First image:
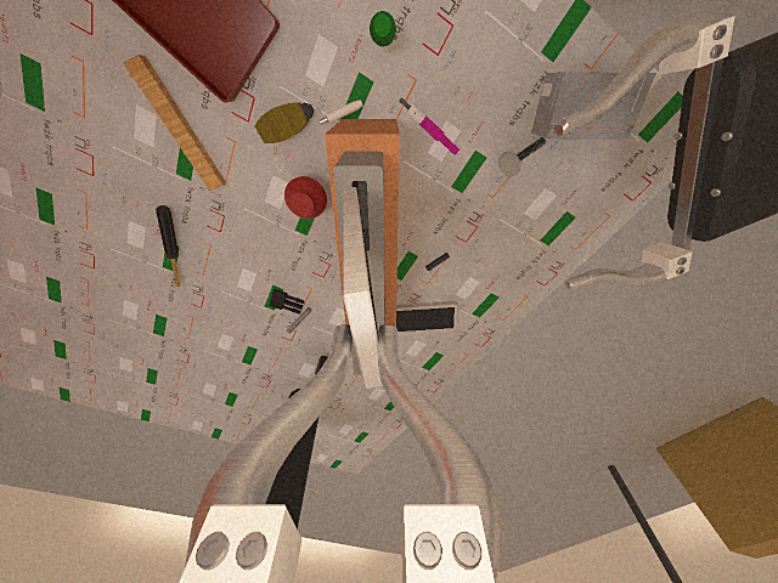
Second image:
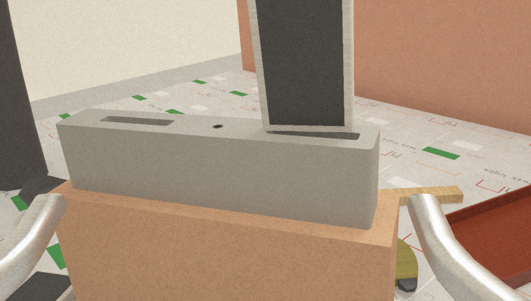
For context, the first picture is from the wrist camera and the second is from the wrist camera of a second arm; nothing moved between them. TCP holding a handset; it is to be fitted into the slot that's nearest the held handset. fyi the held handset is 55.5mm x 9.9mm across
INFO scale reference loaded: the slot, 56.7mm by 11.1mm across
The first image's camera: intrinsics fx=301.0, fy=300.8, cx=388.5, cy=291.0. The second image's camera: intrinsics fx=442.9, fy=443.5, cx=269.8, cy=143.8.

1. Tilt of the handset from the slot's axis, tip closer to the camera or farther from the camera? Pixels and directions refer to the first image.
Farther

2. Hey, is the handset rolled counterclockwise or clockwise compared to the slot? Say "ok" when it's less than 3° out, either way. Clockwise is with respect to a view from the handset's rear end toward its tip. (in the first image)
Counterclockwise

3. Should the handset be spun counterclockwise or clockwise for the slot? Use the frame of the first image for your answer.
Clockwise

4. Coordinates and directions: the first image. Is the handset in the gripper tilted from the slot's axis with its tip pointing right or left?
Left

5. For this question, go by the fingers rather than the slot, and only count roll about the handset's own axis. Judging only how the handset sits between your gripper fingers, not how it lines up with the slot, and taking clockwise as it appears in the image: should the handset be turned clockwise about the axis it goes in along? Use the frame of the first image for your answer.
Yes

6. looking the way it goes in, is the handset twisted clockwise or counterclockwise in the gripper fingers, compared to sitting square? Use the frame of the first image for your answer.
counterclockwise

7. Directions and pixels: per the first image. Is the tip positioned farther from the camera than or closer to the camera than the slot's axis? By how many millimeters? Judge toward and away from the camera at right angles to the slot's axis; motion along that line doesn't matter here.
5 mm farther

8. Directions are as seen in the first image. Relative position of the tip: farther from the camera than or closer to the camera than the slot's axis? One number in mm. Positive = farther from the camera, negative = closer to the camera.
5
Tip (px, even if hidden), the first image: [355, 223]
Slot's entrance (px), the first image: [361, 218]
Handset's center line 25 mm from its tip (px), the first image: [357, 236]
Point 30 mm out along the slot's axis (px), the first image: [358, 234]
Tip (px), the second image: [308, 128]
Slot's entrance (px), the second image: [312, 133]
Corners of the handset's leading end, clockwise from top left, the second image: [267, 124], [352, 126], [351, 133], [264, 131]
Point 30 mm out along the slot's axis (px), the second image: [310, 85]
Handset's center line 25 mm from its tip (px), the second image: [305, 91]
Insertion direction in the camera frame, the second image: [0.06, 0.92, 0.39]
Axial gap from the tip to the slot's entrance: 1 mm
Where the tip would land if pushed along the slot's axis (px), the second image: [308, 130]
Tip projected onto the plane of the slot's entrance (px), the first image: [355, 222]

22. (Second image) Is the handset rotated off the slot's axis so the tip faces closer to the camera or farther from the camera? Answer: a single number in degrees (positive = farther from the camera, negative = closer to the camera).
6.9

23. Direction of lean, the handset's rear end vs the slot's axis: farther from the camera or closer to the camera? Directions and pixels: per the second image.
Closer
